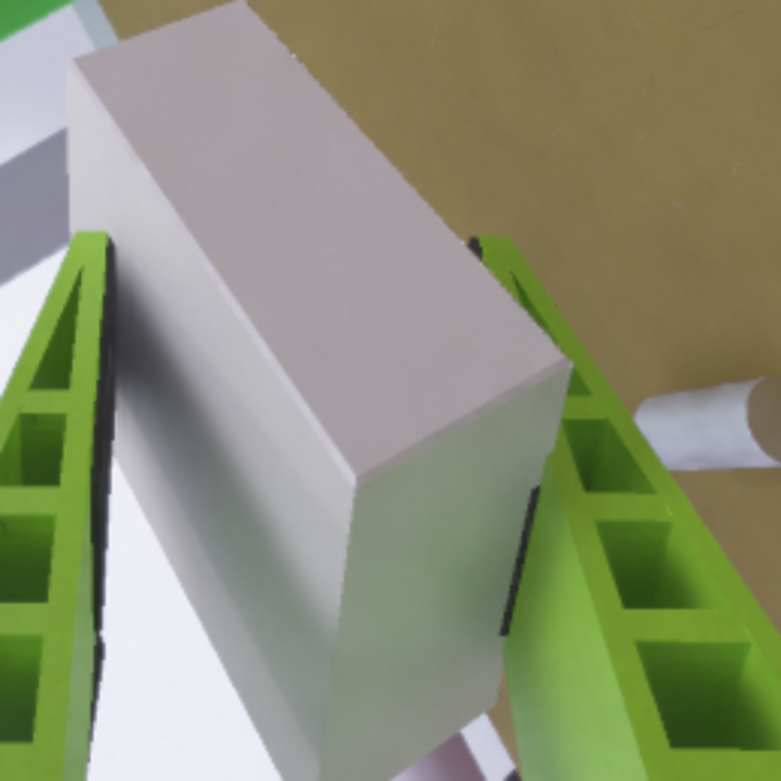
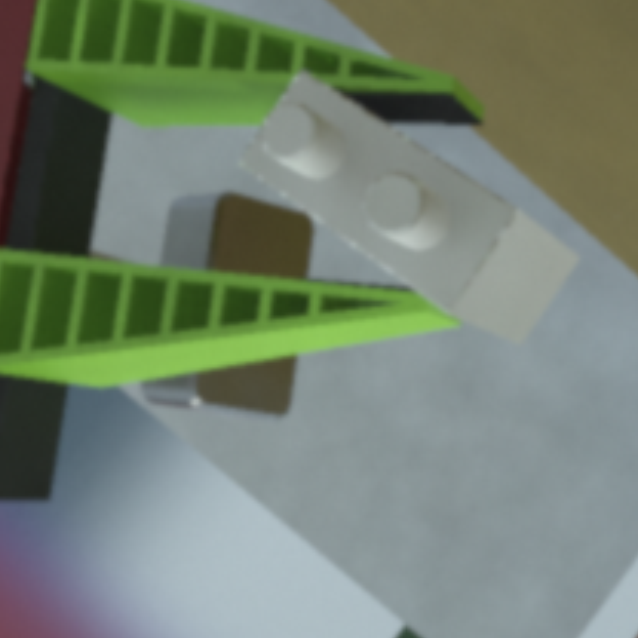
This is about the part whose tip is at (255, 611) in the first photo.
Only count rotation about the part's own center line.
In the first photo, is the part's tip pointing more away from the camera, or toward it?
Away
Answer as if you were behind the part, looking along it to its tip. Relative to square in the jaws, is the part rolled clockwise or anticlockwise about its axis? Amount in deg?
Anticlockwise, 29°
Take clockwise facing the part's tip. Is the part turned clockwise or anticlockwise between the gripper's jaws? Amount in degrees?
Clockwise, 29°
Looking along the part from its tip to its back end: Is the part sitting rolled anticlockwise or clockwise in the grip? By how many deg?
Clockwise, 29°
